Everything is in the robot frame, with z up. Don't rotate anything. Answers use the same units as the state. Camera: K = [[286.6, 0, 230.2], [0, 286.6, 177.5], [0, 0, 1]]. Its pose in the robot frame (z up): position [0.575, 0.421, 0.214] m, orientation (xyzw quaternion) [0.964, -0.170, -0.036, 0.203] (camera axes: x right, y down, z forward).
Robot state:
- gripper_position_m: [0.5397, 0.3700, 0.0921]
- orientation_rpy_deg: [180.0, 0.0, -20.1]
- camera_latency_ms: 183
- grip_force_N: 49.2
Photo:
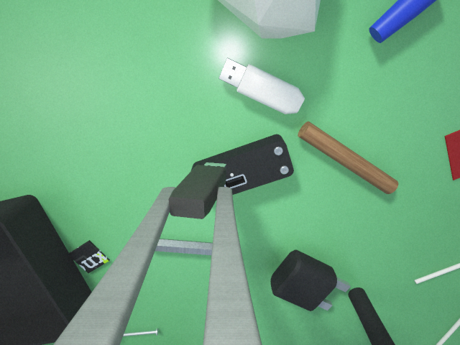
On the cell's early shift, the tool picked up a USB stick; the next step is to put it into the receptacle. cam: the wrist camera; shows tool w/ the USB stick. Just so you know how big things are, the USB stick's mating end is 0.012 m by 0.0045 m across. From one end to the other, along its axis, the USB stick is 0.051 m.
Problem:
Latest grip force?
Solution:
49.2 N
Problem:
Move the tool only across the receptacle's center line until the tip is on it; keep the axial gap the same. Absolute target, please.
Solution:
[0.5452, 0.3537, 0.0921]
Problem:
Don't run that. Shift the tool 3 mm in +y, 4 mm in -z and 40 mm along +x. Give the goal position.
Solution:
[0.5797, 0.3730, 0.0881]
